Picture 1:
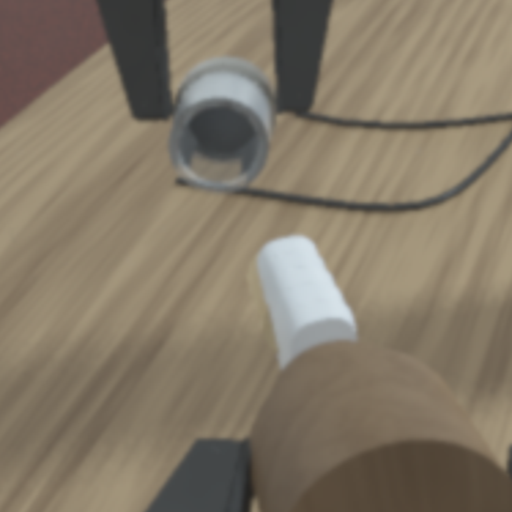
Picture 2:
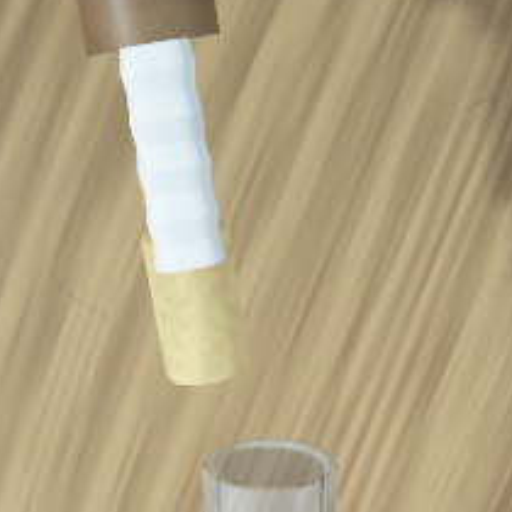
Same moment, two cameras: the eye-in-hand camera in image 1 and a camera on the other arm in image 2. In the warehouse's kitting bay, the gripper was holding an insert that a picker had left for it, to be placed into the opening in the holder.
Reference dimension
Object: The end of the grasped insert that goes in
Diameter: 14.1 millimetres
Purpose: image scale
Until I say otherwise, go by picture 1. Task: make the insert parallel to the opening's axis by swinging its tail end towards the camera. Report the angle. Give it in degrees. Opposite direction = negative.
-3.3

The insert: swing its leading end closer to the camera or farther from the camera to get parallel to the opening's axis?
closer

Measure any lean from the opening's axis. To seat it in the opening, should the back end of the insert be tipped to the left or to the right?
left

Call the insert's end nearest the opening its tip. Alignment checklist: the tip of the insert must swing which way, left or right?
right

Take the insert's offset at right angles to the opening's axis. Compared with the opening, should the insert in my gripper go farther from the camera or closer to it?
It should go closer to the camera.

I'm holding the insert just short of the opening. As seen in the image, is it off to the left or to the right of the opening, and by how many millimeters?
To the right, 14.1 mm

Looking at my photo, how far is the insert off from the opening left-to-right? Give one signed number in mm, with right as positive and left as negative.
+14.1 mm
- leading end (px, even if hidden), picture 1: (281, 275)
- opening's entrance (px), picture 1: (218, 146)
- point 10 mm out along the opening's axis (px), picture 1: (215, 161)
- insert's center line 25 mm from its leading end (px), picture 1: (302, 324)
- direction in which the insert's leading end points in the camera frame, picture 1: [-0.23, -0.45, 0.86]
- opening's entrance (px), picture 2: (271, 462)
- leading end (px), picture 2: (208, 370)
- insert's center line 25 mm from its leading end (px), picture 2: (183, 227)
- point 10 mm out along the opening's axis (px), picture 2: (271, 398)
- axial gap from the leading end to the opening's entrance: 5.7 mm
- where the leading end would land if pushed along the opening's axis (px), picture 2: (208, 401)
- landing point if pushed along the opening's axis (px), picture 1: (281, 263)

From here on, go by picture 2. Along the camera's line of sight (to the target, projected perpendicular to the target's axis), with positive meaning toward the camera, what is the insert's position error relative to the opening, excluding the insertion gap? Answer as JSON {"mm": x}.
{"mm": -26.3}

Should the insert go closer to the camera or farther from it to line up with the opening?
Closer

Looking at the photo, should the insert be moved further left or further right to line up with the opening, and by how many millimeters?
Further right, 9.8 mm

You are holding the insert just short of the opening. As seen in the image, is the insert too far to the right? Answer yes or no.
No
